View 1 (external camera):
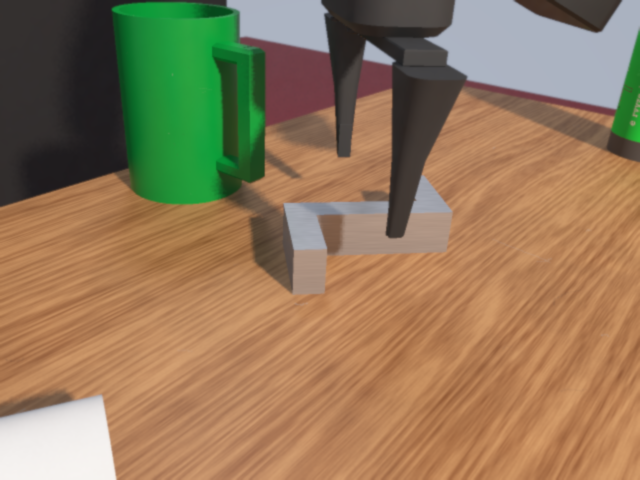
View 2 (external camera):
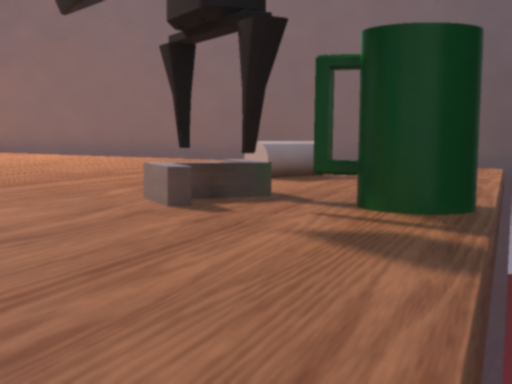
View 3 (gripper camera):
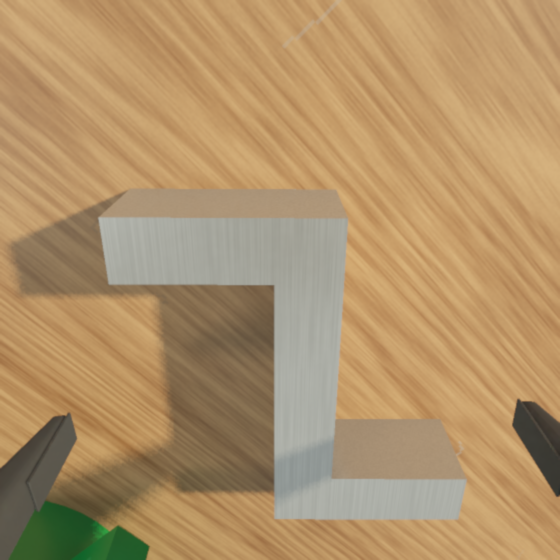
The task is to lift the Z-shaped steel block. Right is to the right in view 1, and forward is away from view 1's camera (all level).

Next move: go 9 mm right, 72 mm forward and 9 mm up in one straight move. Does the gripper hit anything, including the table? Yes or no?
No
